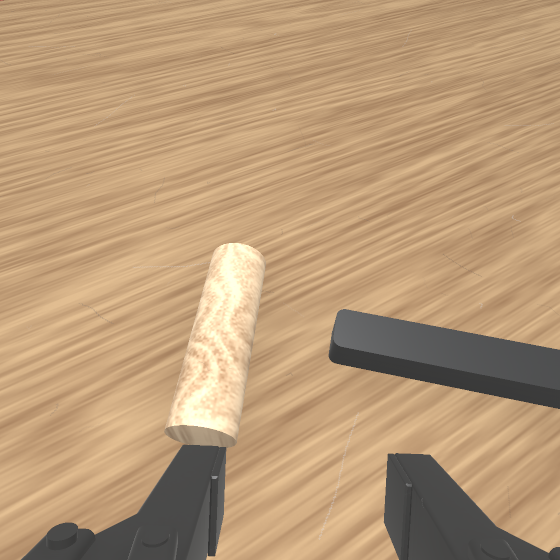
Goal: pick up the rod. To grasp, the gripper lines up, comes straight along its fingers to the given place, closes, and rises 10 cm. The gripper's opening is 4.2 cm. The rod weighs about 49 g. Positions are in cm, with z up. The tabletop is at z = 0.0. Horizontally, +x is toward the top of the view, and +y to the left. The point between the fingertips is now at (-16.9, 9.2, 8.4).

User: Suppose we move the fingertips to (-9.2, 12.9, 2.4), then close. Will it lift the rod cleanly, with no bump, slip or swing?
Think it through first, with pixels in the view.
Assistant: Open fingertips: (171, 334) and (257, 338)
Their height above the table: 2.4 cm
Way in: clear.
The fingers overlap it by 1.8 cm from their tips.
Width at the pads: 3.1 cm
Once gripped, the pads press on it about 10° from head-on.
Weight: about 49 g
Center of mass: (222, 336)
The pads can hold that.
Answer: Yes.
